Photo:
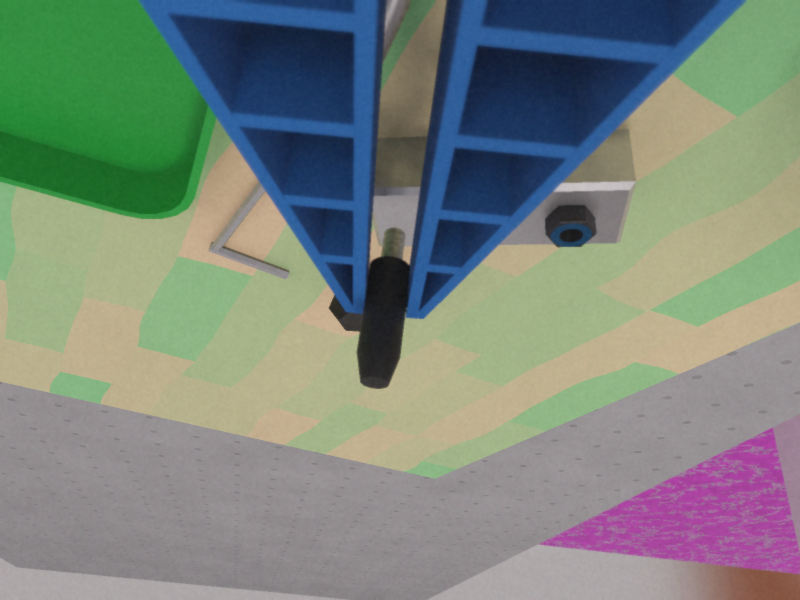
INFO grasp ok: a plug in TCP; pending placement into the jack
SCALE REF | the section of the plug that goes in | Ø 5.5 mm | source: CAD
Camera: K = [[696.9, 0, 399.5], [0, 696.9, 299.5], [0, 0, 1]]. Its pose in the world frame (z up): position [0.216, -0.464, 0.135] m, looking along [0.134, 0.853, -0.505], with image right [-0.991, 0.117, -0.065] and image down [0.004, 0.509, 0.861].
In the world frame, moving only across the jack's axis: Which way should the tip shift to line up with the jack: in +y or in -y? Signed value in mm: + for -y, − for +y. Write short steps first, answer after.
Move right ≈ 45.2 mm, along [-1.00, 0.02, 0.00]
Move away from the camera ≈ 9.8 mm, along [0.02, 1.00, 0.00]
y: 45.2 × 0.02 + 9.8 × 1.0 = 10.7 mm
Answer: -10.7
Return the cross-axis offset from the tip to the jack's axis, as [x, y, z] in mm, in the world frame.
[-45.0, 10.5, 0.0]
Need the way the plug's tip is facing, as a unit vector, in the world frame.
[-0.04, 0.01, -1.00]
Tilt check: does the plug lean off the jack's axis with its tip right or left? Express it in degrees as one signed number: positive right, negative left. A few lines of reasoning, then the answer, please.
Tip at (395, 231)
30 mm back along its center line: (381, 335)
If it were straight, that would be at (386, 336)
The difference has a component of 5.4 px left
At about 4.25 px/mm, that's 5.4 / 4.25 = 1.3 mm
Its rear end leans asin(1.3 / 30) = 2° that way, so its tip points right
Answer: 2
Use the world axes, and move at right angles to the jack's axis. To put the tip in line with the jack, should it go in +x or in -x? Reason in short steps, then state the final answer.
Move right ≈ 45.2 mm, along [-1.00, 0.02, 0.00]
Move away from the camera ≈ 9.8 mm, along [0.02, 1.00, 0.00]
x: 45.2 × -1.0 + 9.8 × 0.02 = -45.0 mm
Answer: -x
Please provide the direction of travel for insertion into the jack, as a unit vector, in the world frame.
[0.00, 0.00, -1.00]
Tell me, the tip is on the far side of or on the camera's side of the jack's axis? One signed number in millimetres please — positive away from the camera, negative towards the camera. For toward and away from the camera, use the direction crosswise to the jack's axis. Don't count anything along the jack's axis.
-9.8
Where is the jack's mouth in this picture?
(571, 235)
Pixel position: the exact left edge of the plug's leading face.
(387, 231)
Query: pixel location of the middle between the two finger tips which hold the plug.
(387, 289)
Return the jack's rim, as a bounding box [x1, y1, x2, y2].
[559, 228, 583, 242]
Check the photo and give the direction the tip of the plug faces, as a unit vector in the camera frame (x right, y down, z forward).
[0.11, -0.86, 0.51]
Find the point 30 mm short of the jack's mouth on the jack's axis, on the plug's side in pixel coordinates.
(578, 336)
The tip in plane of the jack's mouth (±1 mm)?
no
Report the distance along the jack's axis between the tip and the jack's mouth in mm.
5.5 mm
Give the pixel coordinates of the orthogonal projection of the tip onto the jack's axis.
(572, 252)
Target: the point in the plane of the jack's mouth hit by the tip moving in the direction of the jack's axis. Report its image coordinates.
(396, 214)
